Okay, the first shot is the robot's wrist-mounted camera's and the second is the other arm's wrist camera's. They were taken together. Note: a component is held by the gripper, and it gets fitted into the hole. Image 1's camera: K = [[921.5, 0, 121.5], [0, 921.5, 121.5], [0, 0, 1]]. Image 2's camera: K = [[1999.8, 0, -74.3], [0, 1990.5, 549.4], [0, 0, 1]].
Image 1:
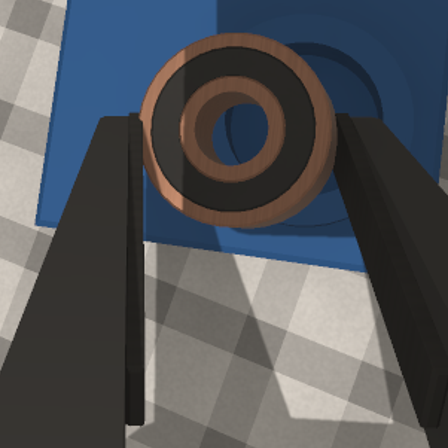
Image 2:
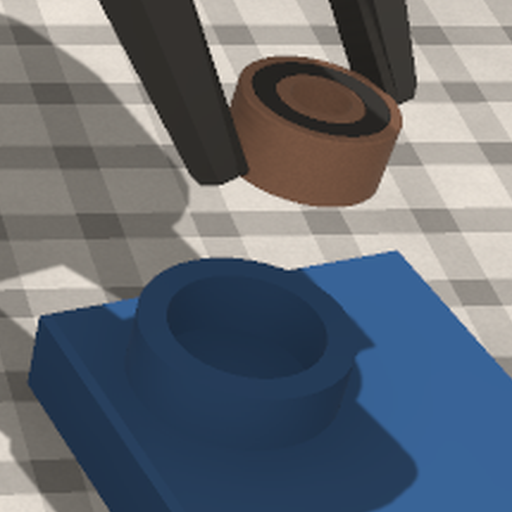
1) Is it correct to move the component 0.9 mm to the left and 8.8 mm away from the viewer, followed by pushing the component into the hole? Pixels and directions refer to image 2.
No. That move goes the wrong way. Tilt the component's top 4° to the left and 4° toward the viewer, pivoting on its leading end. Shift the component 0.9 mm to the left and 8.8 mm toward the viewer. Then push it straight in.
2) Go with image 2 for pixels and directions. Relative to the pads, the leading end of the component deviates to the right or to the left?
left
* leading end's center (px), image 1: (246, 137)
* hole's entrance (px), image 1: (302, 118)
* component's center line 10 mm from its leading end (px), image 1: (231, 128)
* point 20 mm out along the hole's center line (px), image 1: (300, 98)
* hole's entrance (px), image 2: (247, 325)
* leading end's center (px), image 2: (298, 161)
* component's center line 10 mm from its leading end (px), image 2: (321, 99)
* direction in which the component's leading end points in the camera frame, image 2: [-0.18, 0.73, 0.66]
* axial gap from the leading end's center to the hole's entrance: 23.7 mm
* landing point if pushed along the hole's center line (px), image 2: (262, 292)
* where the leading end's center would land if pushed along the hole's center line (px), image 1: (257, 154)
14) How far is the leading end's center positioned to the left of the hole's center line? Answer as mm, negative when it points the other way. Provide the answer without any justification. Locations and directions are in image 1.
7.0
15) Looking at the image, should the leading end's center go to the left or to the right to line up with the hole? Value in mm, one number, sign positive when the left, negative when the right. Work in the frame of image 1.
-7.0
